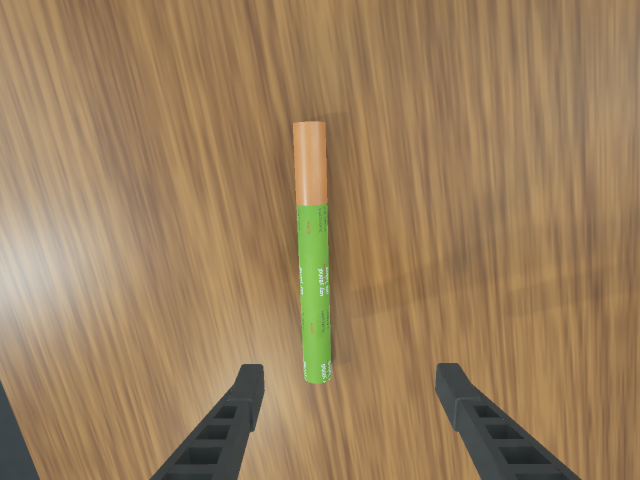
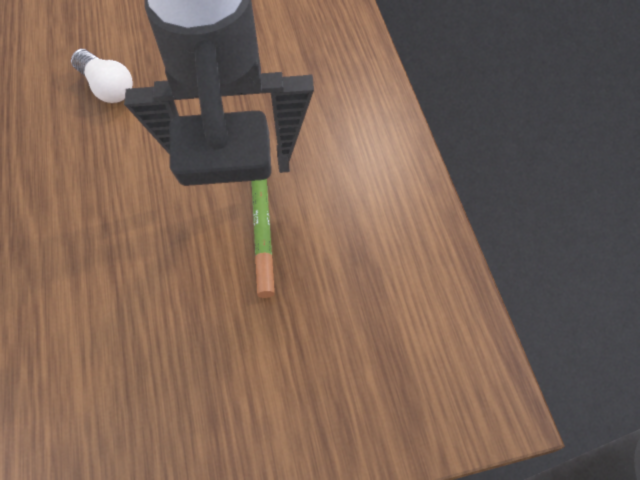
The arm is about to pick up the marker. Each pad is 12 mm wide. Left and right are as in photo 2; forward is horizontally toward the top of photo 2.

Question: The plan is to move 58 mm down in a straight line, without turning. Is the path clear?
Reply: No
